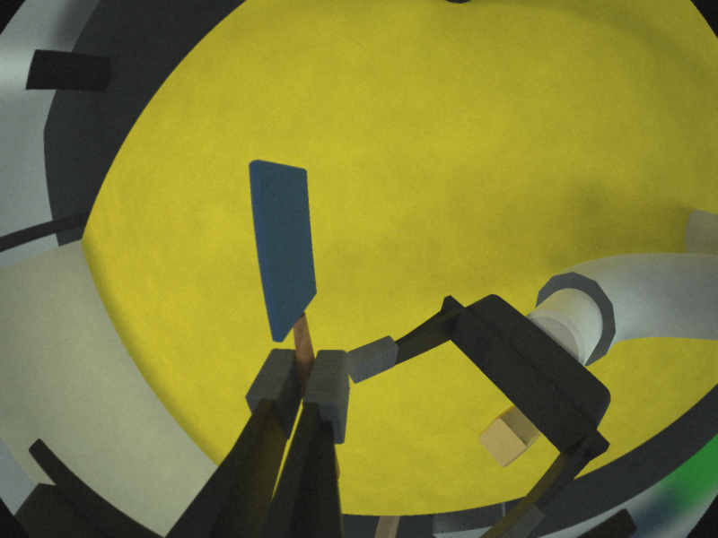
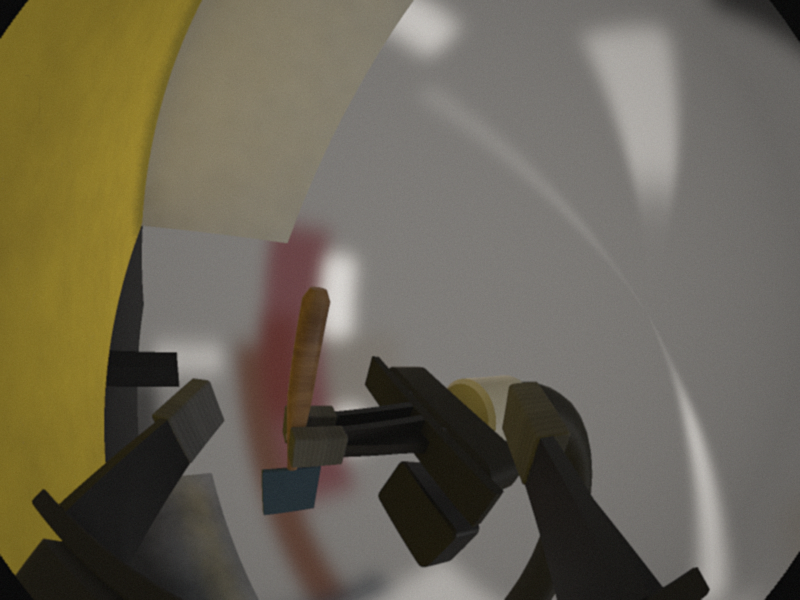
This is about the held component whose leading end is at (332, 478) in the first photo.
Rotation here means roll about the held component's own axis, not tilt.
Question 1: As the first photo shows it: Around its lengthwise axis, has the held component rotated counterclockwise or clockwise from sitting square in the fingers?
Clockwise

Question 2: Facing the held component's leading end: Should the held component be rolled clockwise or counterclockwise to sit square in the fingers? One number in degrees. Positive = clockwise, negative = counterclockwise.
5

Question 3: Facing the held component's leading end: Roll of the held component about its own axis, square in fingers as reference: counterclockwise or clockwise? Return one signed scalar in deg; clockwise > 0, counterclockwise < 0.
-5
